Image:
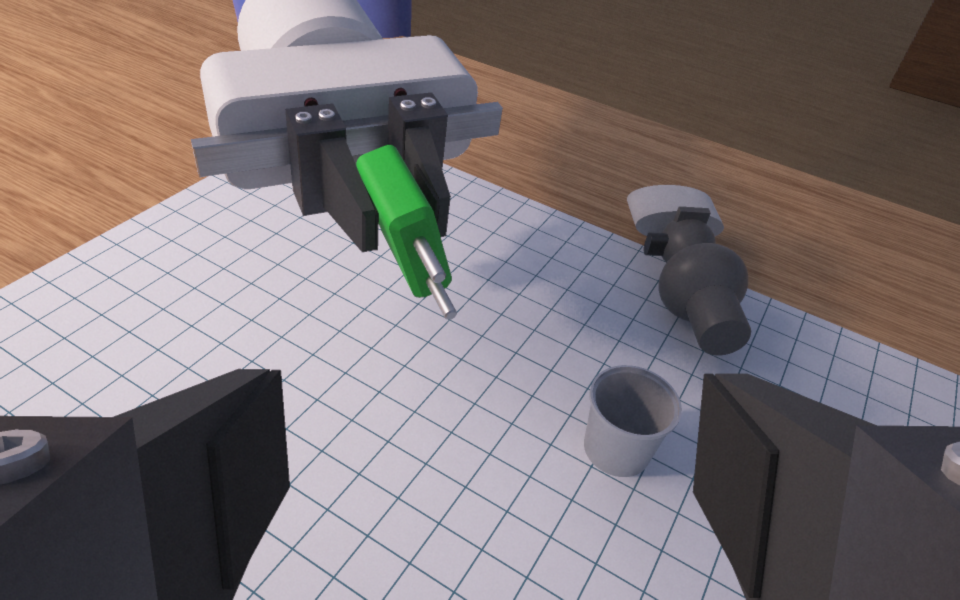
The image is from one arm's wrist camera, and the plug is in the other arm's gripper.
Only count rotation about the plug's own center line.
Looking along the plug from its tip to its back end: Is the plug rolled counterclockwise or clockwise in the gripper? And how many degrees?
Counterclockwise, 17 deg
